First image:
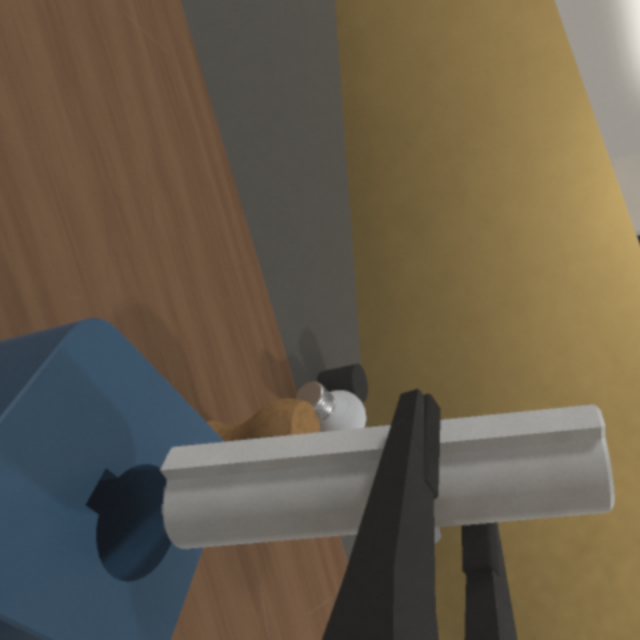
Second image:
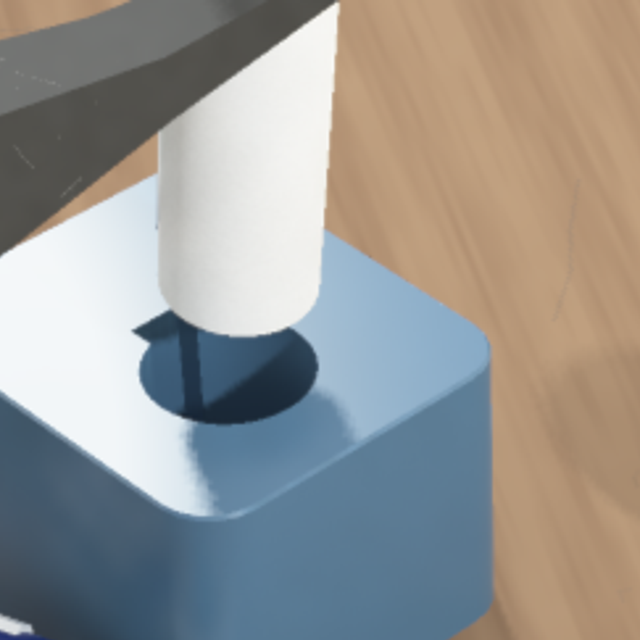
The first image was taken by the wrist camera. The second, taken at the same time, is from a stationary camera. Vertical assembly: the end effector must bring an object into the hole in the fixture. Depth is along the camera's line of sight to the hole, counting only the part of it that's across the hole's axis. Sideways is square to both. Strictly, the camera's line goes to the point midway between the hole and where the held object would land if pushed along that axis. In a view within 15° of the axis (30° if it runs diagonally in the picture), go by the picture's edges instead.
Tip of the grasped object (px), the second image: (238, 285)
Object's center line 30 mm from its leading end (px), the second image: (245, 124)
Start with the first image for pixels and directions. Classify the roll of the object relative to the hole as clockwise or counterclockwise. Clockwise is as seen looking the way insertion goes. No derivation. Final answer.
Clockwise
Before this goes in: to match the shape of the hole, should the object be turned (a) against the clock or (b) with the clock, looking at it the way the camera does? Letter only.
a
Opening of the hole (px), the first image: (140, 519)
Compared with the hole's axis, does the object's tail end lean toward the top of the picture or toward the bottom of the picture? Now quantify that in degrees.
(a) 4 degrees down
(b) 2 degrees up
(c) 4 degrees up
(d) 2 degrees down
a
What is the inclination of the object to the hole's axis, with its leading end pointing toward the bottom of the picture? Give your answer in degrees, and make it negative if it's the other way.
-4
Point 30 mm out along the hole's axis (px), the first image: (249, 500)
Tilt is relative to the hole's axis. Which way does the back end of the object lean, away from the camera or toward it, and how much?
Away from the camera, 7 degrees.
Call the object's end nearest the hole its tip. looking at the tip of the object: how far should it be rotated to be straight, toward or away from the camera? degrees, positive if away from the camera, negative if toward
+7°
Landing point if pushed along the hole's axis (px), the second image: (243, 355)
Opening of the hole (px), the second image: (228, 368)
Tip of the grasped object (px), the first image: (189, 495)
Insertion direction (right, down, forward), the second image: [-0.05, 0.72, 0.70]
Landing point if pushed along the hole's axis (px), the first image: (145, 503)
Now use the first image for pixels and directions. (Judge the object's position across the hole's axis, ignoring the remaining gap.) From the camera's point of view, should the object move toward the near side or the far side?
Toward the near side.
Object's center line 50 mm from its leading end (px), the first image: (386, 477)
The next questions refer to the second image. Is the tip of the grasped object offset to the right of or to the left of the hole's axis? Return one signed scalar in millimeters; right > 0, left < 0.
+2.2
